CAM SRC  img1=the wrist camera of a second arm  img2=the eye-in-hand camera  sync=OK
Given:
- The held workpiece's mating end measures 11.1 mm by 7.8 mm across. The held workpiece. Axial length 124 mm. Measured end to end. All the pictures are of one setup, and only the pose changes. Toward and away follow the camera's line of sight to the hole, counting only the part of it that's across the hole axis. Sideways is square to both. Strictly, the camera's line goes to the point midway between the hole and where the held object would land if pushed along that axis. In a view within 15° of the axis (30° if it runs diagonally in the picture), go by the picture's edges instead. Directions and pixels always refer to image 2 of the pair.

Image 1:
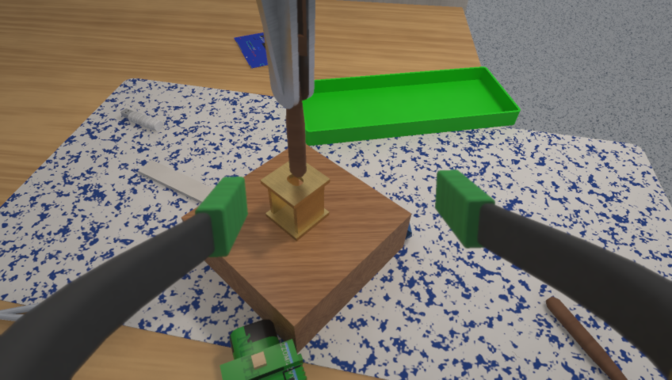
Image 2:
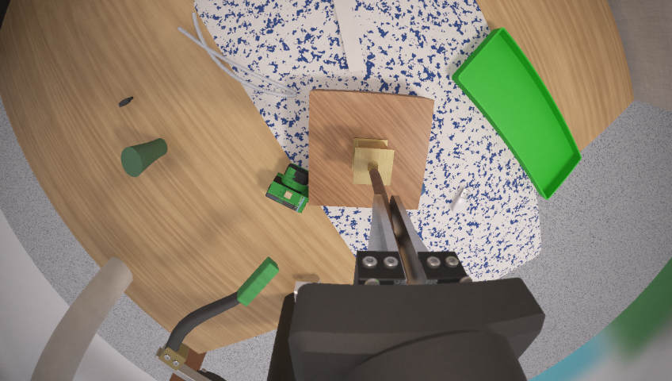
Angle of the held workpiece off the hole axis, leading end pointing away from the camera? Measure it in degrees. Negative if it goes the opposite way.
0
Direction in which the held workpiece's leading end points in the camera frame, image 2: [0.02, -0.42, 0.91]

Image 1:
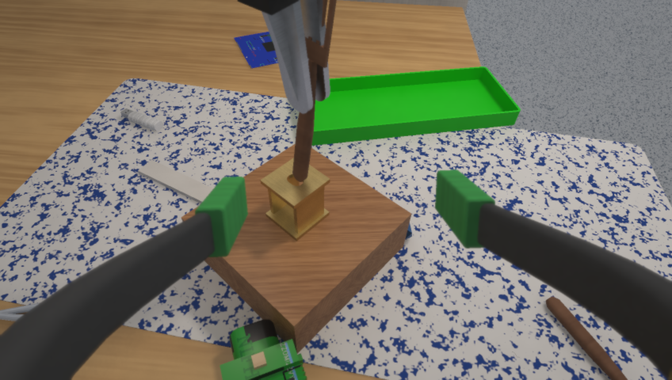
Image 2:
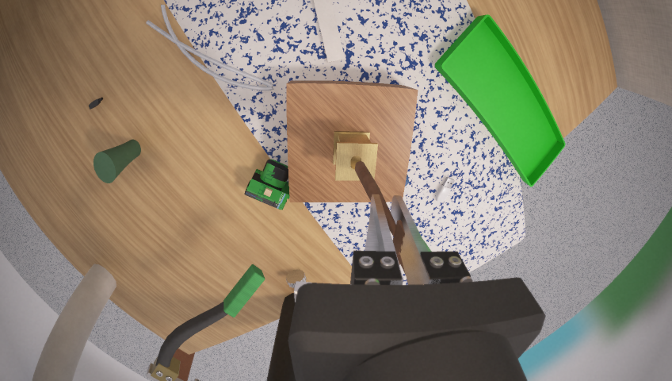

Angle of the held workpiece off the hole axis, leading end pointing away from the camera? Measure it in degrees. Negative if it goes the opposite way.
-6
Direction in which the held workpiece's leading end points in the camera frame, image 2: [-0.17, -0.52, 0.84]

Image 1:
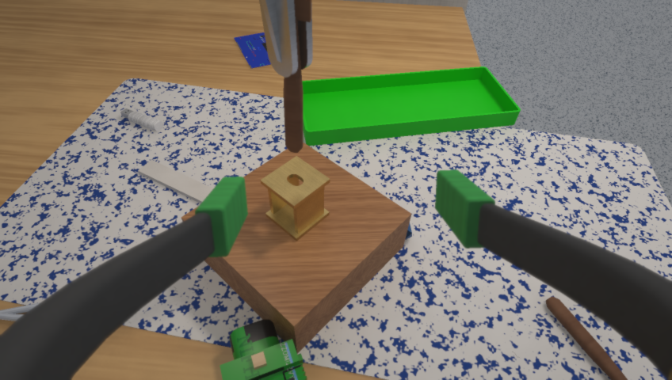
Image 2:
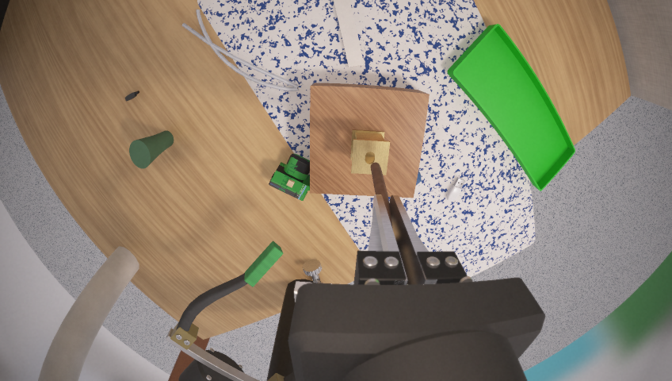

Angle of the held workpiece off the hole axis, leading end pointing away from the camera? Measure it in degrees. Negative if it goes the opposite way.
-3
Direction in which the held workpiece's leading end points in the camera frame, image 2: [0.03, -0.51, 0.86]

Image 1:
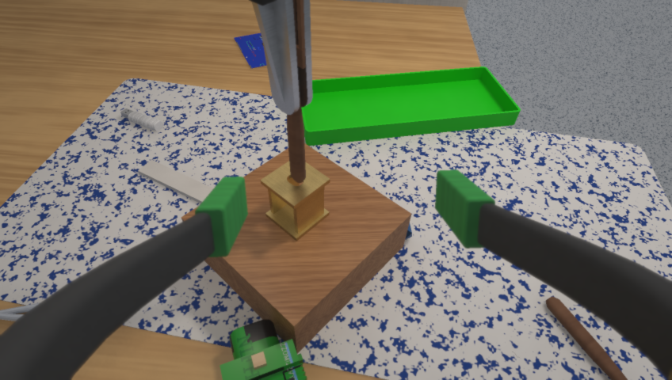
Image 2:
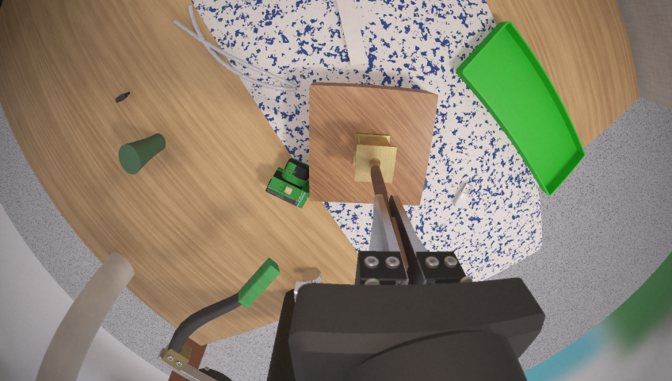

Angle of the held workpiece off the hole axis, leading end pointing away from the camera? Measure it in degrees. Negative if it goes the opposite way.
0
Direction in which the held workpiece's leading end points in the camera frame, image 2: [0.03, -0.46, 0.89]
